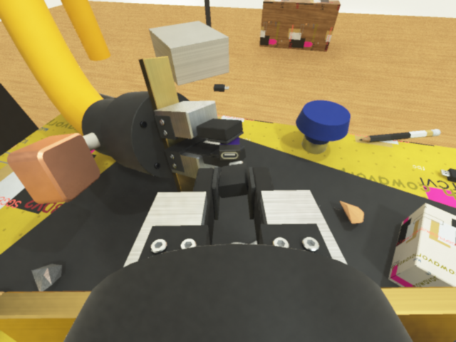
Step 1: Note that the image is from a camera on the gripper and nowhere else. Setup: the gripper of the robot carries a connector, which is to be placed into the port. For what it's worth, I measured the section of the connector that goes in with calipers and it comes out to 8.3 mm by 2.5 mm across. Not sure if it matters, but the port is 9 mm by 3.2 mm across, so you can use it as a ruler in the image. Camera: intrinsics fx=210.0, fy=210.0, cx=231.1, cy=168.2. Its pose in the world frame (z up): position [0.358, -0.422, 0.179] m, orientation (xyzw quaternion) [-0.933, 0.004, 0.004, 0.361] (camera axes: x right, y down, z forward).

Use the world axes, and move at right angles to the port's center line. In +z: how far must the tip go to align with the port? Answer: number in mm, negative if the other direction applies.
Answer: 0.3

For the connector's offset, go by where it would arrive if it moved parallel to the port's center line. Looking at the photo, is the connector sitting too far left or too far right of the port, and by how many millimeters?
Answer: Too far right, 3.7 mm

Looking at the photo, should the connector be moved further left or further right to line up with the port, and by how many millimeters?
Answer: Further left, 3.7 mm

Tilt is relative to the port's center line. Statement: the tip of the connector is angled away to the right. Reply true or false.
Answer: true

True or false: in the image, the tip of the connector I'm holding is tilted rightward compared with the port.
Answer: True

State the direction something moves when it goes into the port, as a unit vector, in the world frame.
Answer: [0.00, 0.96, -0.26]

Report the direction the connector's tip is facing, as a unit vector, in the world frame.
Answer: [0.08, 0.96, -0.27]

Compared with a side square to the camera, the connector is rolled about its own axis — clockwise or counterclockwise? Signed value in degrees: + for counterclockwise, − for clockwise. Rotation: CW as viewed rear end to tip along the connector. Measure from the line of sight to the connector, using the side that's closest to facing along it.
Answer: 19

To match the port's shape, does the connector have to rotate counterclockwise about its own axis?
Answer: No

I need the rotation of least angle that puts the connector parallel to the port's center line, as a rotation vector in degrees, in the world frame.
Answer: [0, 1, 5]
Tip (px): [236, 163]
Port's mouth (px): [229, 155]
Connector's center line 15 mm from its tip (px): [234, 178]
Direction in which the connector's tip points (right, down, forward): [0.08, -0.53, 0.84]
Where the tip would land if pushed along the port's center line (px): [235, 155]
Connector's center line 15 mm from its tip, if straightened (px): [236, 178]
